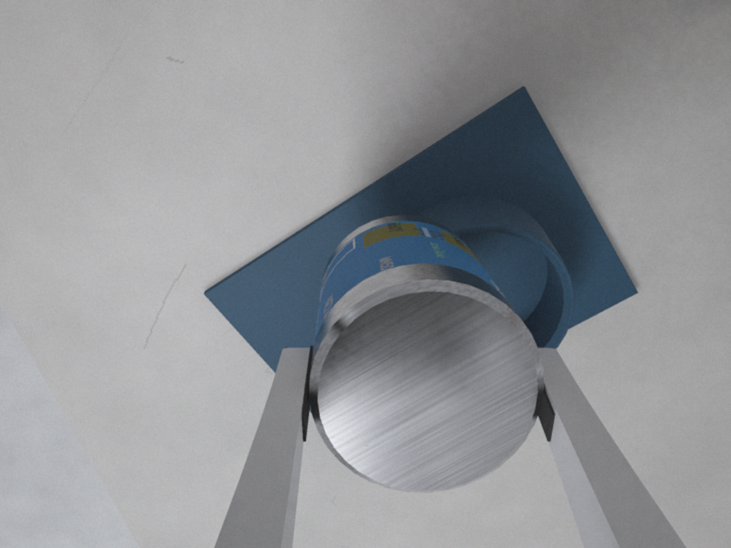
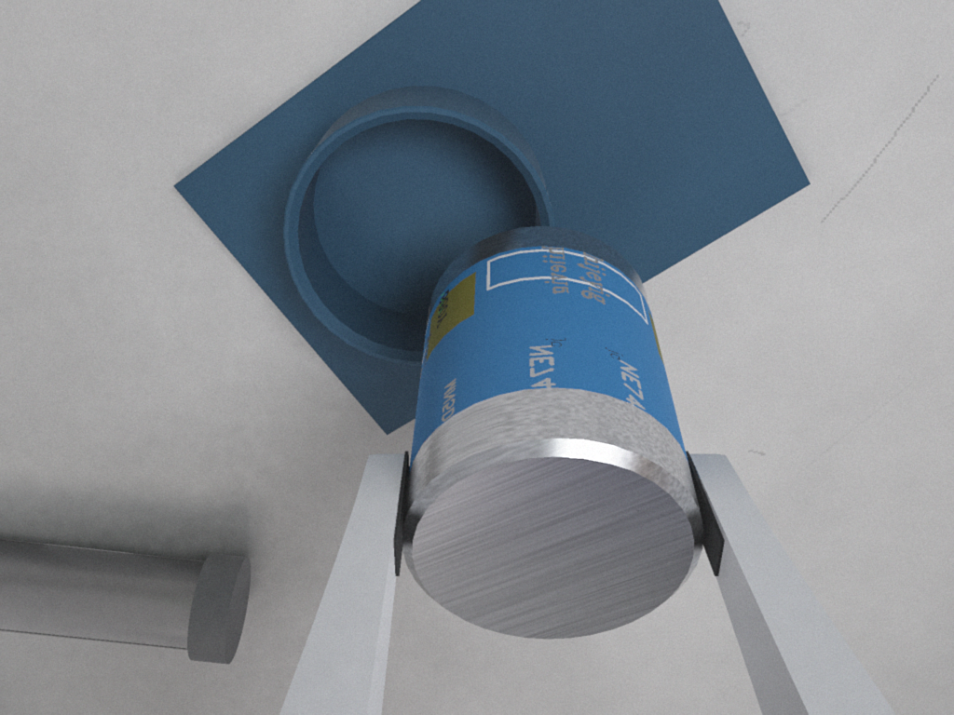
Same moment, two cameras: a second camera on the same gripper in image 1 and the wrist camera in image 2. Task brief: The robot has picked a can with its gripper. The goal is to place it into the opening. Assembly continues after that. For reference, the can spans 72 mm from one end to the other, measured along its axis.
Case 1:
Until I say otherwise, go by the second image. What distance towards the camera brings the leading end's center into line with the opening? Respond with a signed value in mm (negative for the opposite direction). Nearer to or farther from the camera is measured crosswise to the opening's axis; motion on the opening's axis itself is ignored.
15
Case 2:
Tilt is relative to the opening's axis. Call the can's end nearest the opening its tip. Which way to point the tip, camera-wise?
Away from the camera.
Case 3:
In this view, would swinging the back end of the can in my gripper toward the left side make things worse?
Yes
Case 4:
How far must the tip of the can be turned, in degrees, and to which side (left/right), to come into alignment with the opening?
2 degrees, left
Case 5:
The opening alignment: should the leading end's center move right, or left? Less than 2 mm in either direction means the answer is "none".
left
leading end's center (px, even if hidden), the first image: (401, 292)
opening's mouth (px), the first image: (479, 312)
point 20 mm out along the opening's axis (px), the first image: (489, 343)
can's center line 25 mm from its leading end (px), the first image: (408, 319)
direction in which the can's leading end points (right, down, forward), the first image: [-0.03, -0.29, 0.96]
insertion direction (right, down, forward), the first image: [0.00, -0.46, 0.89]
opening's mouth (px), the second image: (419, 245)
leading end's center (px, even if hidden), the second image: (537, 318)
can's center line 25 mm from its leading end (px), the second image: (541, 384)
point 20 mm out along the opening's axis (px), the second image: (414, 276)
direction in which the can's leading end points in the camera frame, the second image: [0.03, -0.61, 0.79]
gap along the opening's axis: 12 mm
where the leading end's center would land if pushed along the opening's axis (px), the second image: (534, 299)
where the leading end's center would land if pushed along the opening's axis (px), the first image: (399, 276)
